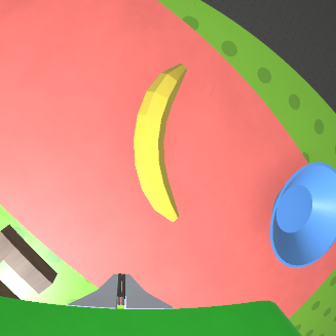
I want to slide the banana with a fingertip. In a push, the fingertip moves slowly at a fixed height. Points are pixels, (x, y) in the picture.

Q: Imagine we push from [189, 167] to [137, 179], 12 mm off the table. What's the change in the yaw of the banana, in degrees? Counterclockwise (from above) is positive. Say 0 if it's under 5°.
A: -28
